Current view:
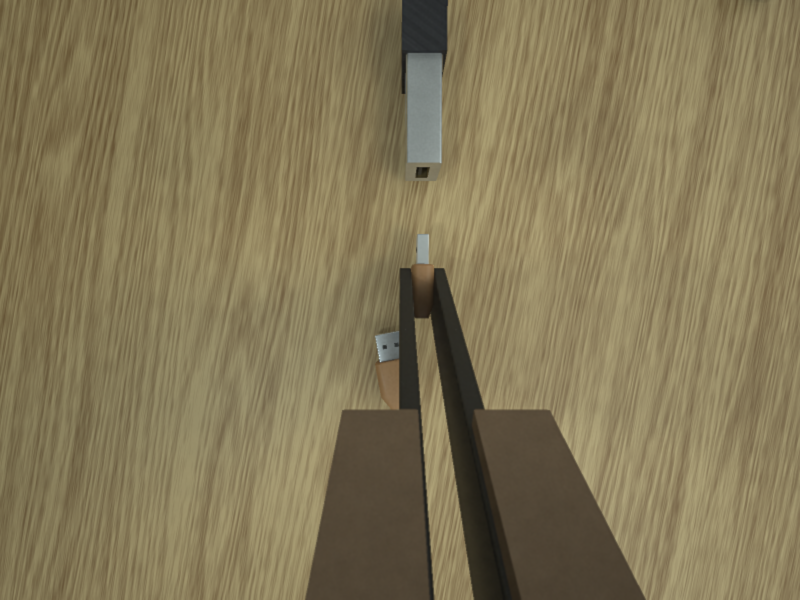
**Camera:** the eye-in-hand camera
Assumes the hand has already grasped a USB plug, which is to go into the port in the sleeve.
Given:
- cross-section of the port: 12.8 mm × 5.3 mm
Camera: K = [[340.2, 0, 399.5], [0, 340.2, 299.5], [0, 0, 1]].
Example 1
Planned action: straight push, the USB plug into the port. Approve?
Yes. It's lined up and straight, so slide it straight in.
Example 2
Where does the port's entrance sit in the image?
(422, 172)
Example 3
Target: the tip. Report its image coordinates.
(422, 236)
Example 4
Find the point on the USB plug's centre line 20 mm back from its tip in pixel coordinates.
(421, 285)
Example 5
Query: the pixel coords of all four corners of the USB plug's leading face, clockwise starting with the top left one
(417, 233), (428, 233), (426, 238), (415, 238)
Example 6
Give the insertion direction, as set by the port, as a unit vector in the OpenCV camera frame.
[0.00, -1.00, -0.02]
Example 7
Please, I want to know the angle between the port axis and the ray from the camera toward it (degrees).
71
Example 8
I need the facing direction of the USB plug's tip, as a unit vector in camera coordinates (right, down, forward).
[0.00, -1.00, -0.02]
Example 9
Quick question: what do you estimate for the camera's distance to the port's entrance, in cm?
14.8 cm
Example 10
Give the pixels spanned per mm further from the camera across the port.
0.9
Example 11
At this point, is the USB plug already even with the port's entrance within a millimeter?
no
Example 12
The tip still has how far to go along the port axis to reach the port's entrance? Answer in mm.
25.8 mm
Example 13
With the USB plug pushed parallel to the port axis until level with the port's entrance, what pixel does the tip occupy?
(422, 172)
